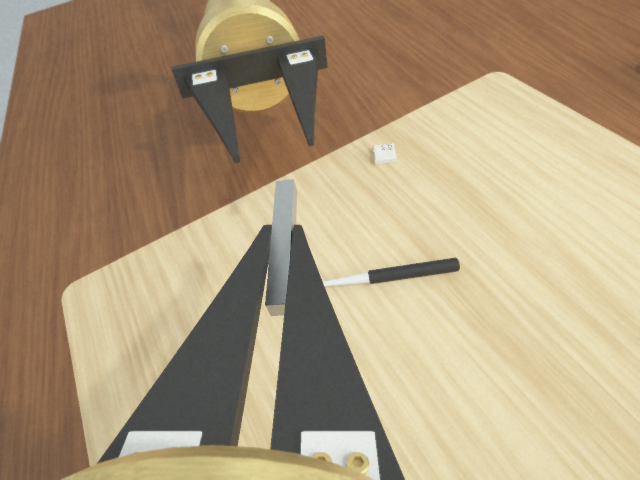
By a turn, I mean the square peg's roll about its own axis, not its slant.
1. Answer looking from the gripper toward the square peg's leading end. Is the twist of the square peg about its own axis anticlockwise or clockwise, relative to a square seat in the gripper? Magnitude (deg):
9 degrees anticlockwise
